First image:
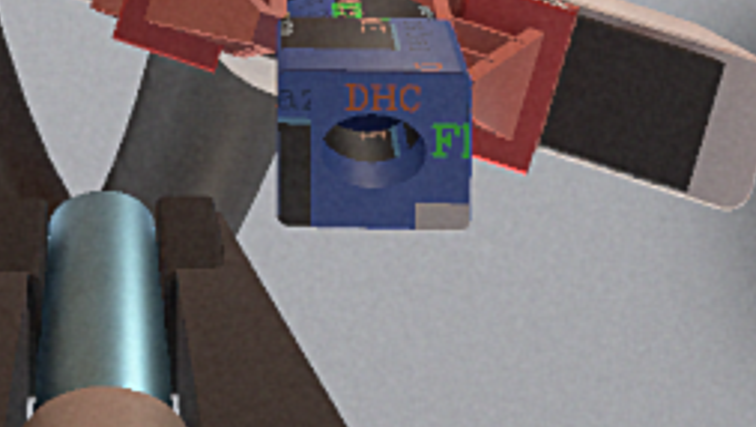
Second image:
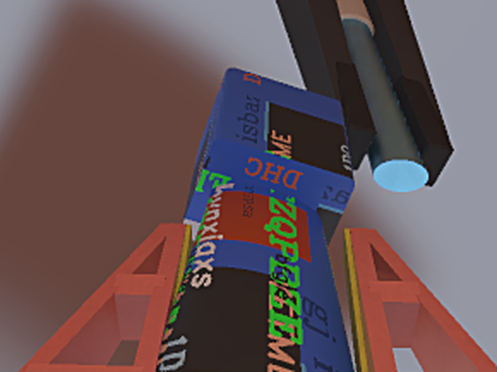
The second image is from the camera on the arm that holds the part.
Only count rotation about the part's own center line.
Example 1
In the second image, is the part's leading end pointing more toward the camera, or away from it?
away
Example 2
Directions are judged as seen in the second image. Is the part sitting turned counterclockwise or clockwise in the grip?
clockwise
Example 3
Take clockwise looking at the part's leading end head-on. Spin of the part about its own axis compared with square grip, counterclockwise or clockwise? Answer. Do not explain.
counterclockwise
